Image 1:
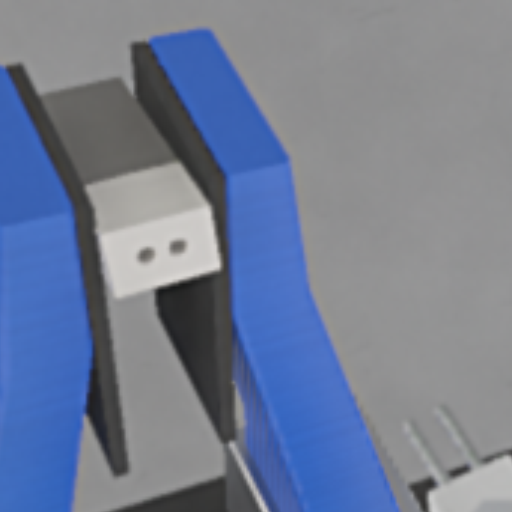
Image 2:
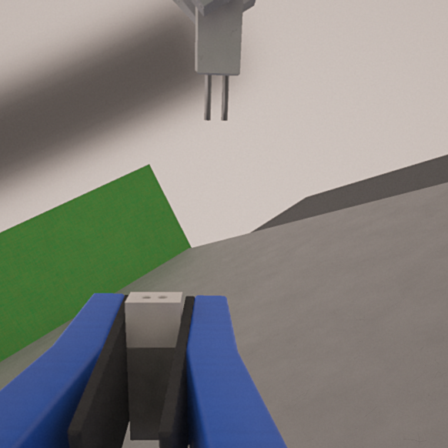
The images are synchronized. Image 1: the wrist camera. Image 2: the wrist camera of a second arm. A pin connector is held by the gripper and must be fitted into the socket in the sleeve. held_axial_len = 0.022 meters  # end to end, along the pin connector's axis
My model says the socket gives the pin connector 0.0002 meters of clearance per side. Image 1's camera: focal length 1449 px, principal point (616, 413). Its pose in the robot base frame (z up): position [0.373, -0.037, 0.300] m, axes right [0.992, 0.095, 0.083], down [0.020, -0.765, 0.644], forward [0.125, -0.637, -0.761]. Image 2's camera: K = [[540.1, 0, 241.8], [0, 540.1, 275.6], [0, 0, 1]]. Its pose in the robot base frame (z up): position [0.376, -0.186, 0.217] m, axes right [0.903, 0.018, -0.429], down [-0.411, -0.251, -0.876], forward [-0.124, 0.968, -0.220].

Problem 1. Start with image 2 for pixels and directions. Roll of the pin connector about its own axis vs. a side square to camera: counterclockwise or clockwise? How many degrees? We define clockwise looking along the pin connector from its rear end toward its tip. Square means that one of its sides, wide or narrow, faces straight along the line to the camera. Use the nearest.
7° counterclockwise

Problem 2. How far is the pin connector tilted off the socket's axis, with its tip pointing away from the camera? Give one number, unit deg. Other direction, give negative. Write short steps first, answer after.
If it were straight, the pin connector would be seen about 92° from end-on
It's seen about 80° from end-on
Its rear end leans 92 - 80 = 12° towards the camera, so its tip points away from the camera
Final answer: +12
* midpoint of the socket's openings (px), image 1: (162, 252)
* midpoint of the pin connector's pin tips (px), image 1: (425, 417)
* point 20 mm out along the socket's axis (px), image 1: (252, 396)
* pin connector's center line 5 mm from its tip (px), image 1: (458, 469)
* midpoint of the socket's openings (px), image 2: (154, 297)
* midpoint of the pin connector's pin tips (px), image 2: (215, 120)
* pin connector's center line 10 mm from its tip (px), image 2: (217, 47)
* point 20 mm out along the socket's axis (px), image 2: (151, 170)
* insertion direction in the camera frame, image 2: [-0.02, 0.97, 0.24]
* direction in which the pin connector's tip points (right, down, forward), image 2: [-0.05, 0.90, 0.43]
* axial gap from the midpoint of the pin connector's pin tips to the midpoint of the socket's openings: 27.5 mm
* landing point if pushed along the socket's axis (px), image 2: (215, 297)
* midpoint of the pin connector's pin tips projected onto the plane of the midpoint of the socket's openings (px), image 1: (280, 222)

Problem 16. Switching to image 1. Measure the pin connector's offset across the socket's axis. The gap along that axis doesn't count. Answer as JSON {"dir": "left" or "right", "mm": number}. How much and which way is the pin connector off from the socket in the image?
{"dir": "right", "mm": 9.1}

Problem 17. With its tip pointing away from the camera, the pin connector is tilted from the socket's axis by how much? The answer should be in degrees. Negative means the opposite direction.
-12

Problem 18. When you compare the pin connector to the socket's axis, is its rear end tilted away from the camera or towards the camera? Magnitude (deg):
12° away
